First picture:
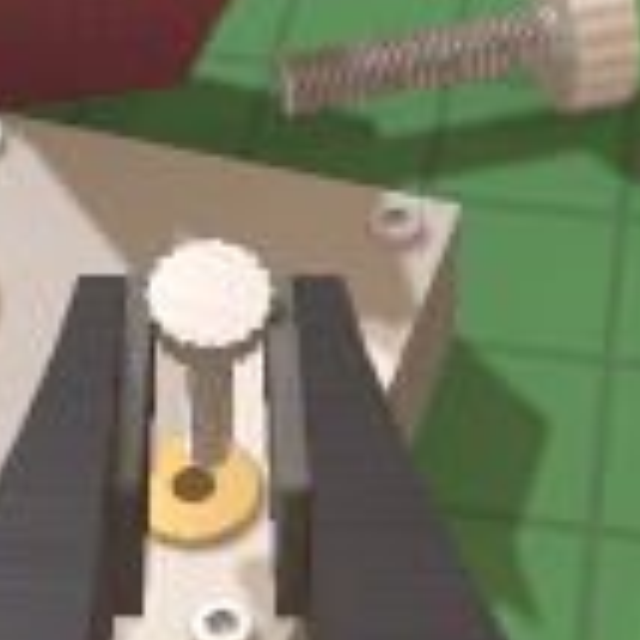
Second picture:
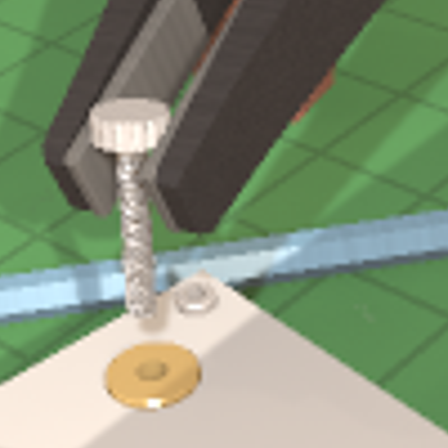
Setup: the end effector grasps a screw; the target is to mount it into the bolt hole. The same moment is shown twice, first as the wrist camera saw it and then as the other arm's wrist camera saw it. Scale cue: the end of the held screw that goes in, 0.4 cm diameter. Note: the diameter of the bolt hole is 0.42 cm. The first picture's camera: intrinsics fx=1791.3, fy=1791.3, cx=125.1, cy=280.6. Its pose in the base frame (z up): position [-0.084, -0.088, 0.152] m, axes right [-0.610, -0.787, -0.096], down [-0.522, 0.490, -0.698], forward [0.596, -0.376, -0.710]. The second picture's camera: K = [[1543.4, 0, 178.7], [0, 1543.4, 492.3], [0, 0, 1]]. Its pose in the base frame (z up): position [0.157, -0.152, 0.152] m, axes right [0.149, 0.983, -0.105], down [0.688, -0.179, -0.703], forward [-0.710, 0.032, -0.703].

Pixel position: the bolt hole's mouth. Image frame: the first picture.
[193, 484]
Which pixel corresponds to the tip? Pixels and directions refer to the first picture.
[209, 450]
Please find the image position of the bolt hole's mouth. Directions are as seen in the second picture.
[152, 370]
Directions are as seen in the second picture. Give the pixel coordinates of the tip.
[141, 312]
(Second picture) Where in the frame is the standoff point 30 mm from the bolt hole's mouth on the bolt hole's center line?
[122, 177]
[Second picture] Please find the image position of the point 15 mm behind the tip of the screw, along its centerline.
[135, 202]
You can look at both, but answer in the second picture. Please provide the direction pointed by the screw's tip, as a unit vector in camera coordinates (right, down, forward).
[0.04, 0.84, 0.53]
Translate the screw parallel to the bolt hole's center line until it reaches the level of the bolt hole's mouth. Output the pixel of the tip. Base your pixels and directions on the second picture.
[148, 356]
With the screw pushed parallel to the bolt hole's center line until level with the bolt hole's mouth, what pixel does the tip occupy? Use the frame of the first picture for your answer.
[214, 503]
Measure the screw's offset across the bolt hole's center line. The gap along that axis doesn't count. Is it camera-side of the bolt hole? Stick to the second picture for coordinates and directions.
No.
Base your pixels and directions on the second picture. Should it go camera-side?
Yes.
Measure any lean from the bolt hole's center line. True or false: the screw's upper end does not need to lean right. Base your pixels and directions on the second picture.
true
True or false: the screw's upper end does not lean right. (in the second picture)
false
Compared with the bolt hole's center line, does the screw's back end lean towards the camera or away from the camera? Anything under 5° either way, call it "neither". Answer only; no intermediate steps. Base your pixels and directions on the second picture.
Away
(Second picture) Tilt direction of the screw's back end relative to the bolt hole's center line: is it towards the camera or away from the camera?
Away
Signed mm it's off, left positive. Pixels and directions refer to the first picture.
-1.7 mm
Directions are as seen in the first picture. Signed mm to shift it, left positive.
1.7 mm
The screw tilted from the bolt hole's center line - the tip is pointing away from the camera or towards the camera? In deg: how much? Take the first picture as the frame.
13° away
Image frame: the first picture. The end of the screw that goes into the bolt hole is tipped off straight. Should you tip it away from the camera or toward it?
toward
